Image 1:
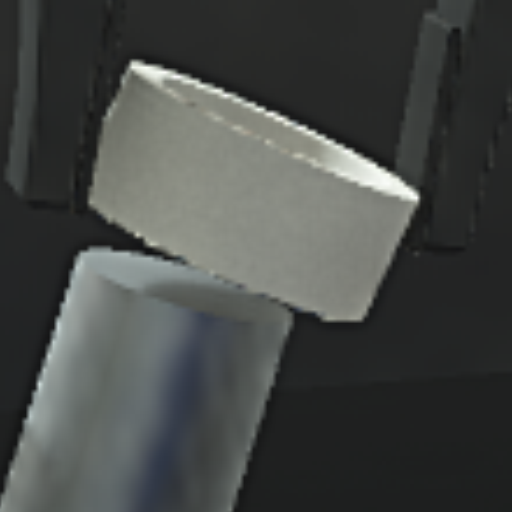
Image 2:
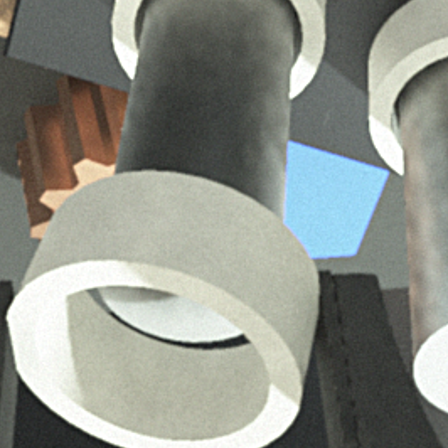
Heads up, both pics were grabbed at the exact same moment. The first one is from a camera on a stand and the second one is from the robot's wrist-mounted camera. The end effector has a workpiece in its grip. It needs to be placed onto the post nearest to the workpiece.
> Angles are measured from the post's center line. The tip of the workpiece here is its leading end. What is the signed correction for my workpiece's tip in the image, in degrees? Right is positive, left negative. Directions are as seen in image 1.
8°

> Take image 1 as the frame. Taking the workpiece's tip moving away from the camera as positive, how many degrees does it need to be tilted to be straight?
2°

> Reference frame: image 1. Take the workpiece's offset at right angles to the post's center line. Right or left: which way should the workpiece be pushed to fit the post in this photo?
It should be pushed to the left.

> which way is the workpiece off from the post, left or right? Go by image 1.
right

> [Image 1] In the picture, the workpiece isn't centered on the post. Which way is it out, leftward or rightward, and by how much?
Rightward, 2.1 mm

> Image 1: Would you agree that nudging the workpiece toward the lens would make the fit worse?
Yes

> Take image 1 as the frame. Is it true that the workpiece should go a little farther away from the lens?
Yes

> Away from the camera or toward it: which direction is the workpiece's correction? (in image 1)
Away from the camera.
